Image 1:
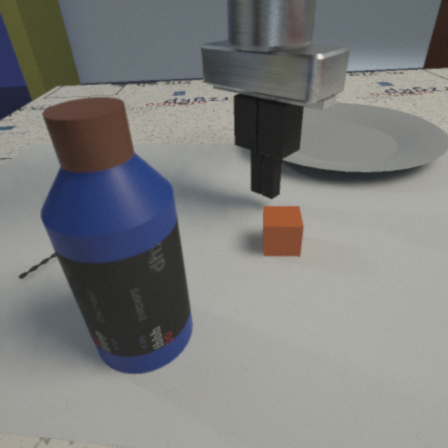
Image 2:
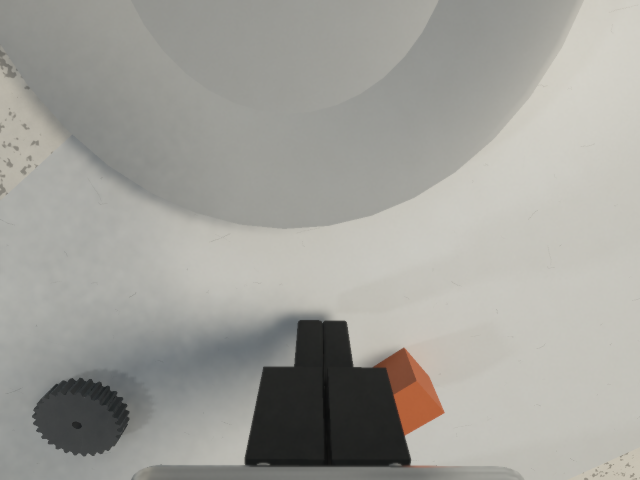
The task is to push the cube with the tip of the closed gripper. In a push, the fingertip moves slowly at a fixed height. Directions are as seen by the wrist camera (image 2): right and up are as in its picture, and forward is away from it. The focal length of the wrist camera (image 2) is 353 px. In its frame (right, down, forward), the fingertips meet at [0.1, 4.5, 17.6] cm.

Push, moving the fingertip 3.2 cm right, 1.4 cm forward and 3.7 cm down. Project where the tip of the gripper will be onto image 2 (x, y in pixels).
[380, 391]

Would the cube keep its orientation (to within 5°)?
No
